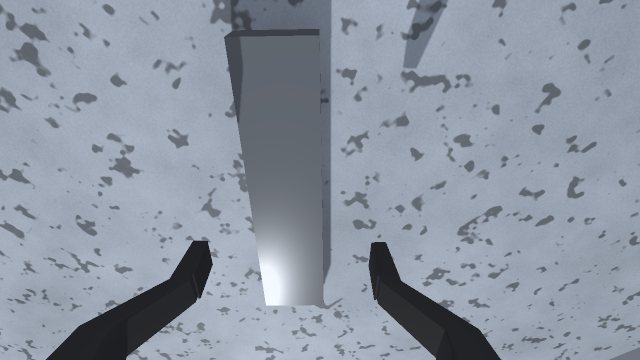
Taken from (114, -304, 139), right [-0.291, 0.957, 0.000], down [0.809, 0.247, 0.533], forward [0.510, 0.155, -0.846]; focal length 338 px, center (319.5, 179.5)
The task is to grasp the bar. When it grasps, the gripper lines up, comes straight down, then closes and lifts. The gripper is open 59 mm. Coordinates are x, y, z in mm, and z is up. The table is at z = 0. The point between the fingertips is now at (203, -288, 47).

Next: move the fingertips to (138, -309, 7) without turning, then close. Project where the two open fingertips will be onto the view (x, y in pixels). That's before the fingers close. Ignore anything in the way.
(205, 36) and (367, 38)

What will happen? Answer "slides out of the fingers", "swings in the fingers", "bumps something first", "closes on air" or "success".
success

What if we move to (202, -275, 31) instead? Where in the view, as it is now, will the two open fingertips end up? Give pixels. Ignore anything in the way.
(254, 229) and (395, 230)

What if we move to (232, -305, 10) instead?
(189, 233) and (307, 234)

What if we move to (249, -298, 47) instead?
(175, 322) and (310, 323)

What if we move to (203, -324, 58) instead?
(91, 254) and (273, 255)

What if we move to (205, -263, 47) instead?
(276, 270) and (429, 271)

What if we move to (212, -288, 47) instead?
(207, 269) and (360, 270)

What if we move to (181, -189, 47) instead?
(478, 267) and (631, 269)
